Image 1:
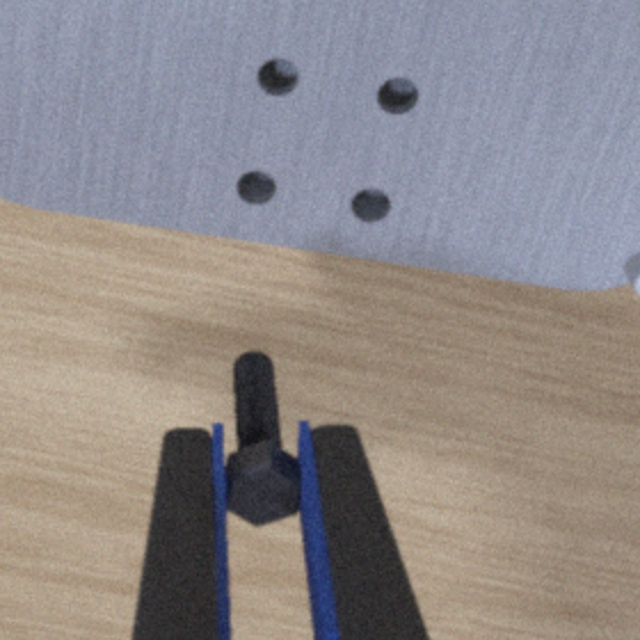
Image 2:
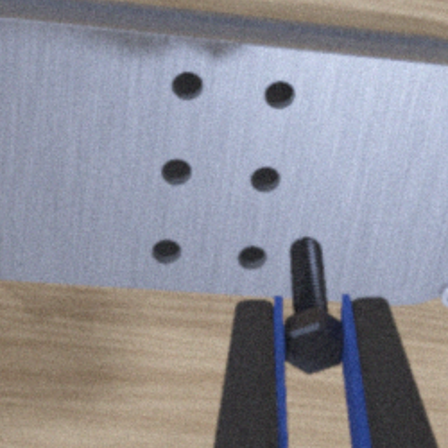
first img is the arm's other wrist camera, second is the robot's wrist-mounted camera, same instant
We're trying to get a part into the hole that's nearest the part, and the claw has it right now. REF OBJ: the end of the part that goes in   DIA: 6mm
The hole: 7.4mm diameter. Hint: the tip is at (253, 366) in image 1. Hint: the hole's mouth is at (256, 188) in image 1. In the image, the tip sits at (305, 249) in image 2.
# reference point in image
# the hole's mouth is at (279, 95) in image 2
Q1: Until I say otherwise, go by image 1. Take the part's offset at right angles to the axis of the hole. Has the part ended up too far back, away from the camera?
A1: No
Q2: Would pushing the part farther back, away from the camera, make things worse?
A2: No
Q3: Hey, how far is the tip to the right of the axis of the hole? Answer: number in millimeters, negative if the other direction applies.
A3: 0.2
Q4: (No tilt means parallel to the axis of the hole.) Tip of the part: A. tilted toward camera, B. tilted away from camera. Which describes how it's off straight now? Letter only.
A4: B
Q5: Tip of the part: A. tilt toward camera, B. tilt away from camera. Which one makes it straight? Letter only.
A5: A
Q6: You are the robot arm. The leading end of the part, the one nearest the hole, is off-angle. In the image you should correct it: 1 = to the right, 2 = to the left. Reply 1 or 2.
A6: 1
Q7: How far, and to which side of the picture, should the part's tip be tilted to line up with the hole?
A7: 4° to the right
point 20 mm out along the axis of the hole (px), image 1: (254, 248)
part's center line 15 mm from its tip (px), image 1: (258, 438)
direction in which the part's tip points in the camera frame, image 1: [-0.03, -0.41, 0.91]
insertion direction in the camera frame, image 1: [0.03, -0.44, 0.90]
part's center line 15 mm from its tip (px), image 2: (310, 305)
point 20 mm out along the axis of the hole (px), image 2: (287, 136)
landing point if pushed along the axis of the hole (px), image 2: (278, 108)
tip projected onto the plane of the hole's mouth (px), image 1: (257, 171)
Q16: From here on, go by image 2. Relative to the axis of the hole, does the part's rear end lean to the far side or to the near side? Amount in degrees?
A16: far side, 1°
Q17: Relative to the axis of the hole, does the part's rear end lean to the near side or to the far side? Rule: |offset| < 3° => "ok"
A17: ok
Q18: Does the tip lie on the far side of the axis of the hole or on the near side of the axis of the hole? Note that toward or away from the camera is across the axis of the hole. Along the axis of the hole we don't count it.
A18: far side
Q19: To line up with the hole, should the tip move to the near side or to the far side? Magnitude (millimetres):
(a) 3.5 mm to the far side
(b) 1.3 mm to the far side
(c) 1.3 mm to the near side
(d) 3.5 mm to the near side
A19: d
